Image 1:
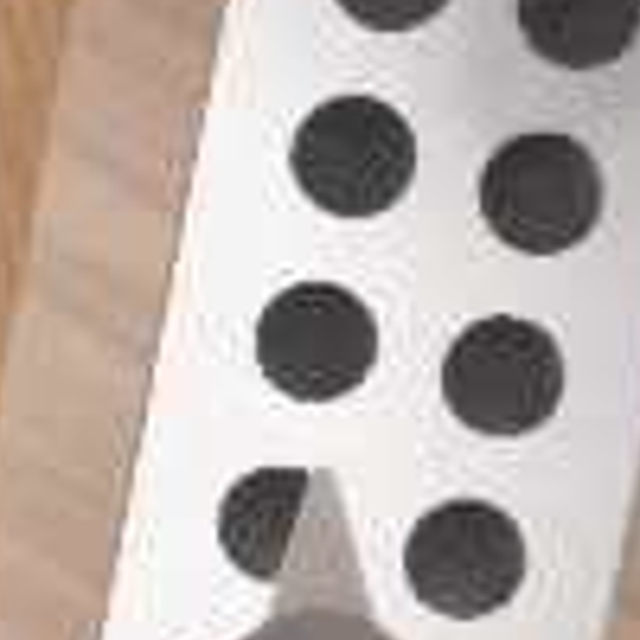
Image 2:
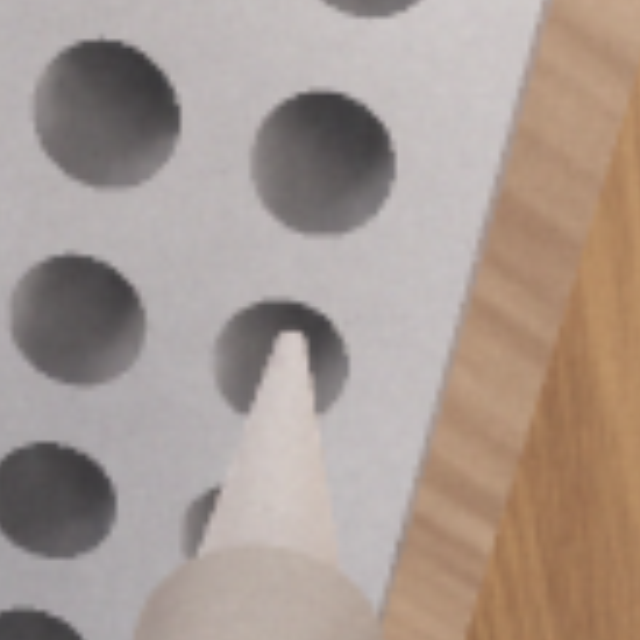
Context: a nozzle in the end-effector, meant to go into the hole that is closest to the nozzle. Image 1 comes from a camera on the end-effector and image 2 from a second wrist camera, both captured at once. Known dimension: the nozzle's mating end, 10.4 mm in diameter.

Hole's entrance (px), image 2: (322, 165)
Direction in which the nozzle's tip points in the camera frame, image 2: [0.02, -0.61, 0.79]
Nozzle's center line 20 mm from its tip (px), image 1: (321, 569)
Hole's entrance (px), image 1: (315, 342)
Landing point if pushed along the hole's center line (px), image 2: (308, 167)
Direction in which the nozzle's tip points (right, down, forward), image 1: [-0.03, -0.09, 1.00]
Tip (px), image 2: (290, 343)
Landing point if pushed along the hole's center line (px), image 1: (328, 340)
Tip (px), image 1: (324, 474)
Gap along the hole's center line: 39 mm
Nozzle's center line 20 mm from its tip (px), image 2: (278, 466)
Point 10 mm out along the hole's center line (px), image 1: (314, 371)
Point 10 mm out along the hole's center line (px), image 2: (319, 204)
